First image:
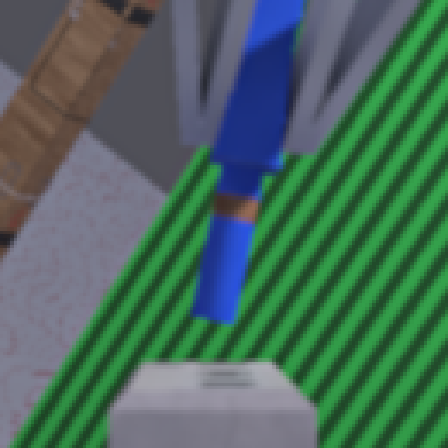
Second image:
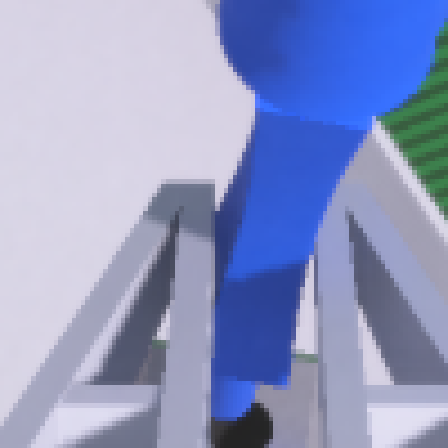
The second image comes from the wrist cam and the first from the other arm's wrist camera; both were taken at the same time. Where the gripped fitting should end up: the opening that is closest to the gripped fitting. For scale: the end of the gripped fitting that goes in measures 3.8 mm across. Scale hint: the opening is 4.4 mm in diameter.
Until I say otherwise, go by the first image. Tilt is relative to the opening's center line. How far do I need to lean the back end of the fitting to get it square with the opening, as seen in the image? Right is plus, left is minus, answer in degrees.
-12°

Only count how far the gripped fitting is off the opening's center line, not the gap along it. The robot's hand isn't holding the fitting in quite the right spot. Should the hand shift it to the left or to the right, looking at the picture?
It should shift it to the right.

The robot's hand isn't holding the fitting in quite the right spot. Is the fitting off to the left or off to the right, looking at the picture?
It's off to the left.

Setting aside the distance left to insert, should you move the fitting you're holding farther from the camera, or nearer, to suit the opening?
Nearer

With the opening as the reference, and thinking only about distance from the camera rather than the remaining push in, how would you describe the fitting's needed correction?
Closer to the camera
